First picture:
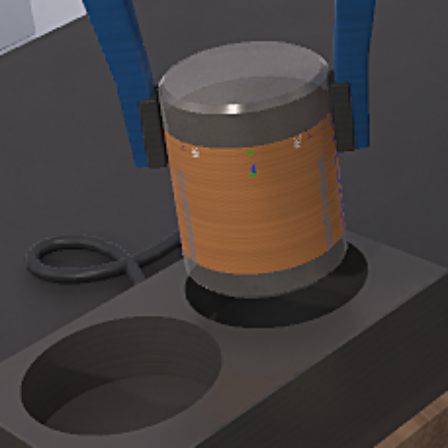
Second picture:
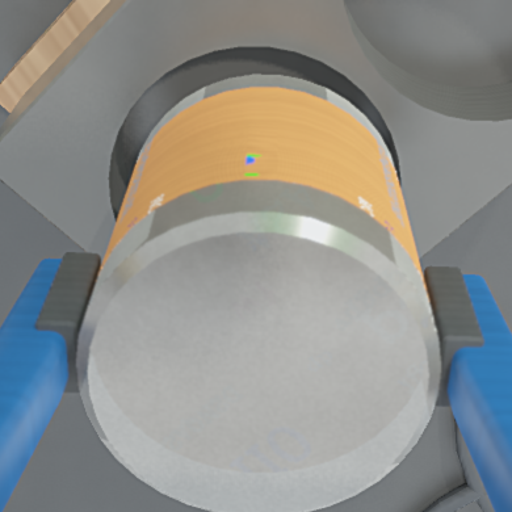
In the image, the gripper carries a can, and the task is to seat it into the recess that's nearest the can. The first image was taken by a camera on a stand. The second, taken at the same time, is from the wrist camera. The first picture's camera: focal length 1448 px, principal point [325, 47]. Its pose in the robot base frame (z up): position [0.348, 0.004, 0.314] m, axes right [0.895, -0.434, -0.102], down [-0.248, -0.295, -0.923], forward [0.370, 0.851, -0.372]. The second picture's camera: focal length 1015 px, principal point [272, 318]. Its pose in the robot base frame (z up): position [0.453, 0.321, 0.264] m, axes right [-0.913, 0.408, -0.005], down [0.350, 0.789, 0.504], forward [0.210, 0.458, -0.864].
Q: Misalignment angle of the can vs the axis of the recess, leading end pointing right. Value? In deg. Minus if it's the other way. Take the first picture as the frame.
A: 0
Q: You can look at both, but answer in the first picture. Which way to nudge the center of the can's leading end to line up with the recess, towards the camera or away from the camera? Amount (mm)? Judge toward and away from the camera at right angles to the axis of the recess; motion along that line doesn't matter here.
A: away, 1.3 mm
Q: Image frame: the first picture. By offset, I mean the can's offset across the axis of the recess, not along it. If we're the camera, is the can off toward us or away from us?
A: toward us
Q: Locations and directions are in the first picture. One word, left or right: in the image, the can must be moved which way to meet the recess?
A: right
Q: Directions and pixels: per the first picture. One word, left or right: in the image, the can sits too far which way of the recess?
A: left
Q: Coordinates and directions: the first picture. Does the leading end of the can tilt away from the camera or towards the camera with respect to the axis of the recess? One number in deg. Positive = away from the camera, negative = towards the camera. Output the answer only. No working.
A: 0
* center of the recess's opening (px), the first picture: [276, 276]
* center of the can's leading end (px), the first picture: [266, 257]
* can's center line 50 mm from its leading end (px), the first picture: [248, 118]
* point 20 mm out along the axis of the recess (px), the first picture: [269, 223]
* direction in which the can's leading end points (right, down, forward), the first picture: [0.10, 0.92, 0.37]
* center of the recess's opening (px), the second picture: [254, 191]
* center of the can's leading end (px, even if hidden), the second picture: [265, 201]
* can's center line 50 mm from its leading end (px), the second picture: [260, 329]
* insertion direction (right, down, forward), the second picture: [0.00, -0.50, 0.86]
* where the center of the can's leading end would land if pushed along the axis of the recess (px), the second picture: [265, 185]
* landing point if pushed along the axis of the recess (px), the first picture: [269, 279]
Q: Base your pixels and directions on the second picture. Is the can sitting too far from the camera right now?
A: No
